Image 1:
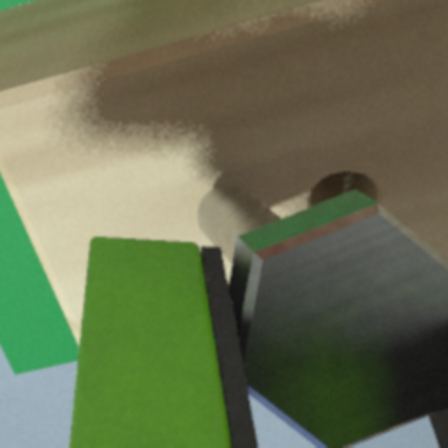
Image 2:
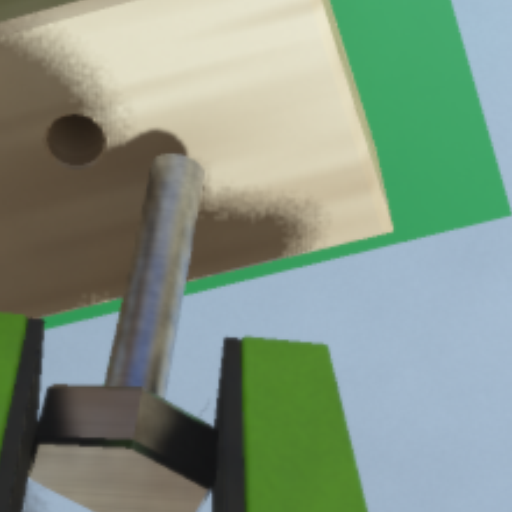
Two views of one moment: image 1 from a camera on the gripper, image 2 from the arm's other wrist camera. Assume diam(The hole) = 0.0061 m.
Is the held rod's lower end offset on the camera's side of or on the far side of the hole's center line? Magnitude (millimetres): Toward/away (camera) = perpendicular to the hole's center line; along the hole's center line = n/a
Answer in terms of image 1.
3.9 mm to the camera's side

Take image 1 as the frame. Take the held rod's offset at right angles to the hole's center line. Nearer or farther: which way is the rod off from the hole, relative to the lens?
Nearer

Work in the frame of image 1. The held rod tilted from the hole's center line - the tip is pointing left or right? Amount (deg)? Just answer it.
14° left

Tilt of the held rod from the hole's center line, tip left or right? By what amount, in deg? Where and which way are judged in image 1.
14° left

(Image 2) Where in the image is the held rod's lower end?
(178, 169)

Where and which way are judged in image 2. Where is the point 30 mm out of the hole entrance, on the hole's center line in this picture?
(32, 359)

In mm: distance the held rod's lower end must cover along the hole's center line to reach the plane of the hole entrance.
3.1 mm

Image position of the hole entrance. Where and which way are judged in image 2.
(75, 141)

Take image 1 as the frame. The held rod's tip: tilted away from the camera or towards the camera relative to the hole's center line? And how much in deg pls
21° away

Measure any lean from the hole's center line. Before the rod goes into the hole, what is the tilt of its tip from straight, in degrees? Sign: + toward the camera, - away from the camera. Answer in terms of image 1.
-21°

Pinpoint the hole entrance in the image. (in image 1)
(344, 199)

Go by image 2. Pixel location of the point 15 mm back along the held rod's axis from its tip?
(149, 314)

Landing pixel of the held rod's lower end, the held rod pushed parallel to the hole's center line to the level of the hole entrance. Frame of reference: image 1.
(223, 192)

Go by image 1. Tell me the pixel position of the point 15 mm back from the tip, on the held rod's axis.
(283, 266)

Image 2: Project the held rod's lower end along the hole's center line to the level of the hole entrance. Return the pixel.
(178, 151)

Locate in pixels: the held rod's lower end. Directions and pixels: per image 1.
(227, 214)
